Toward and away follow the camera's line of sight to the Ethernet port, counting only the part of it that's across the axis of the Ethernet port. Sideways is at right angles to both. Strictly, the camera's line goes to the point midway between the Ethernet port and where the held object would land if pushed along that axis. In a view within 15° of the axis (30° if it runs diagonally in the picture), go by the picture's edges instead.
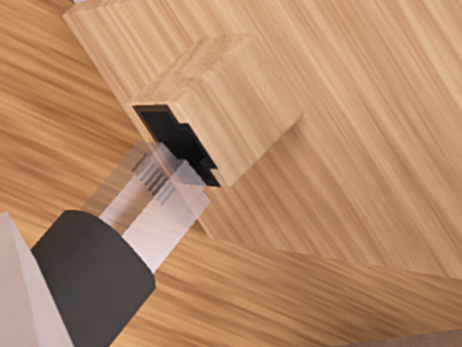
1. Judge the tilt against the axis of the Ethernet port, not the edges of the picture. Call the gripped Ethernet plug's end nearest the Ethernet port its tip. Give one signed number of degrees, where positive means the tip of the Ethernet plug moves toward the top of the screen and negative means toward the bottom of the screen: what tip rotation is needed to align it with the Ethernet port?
-6
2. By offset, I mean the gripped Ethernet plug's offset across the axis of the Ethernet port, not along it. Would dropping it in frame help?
No
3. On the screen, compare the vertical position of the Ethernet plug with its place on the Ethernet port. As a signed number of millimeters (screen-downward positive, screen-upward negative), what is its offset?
+2 mm
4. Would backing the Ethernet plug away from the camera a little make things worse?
Yes
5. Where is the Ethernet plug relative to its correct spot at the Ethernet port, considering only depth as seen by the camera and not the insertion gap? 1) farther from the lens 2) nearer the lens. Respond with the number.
1
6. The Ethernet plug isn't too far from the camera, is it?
Yes, it is.
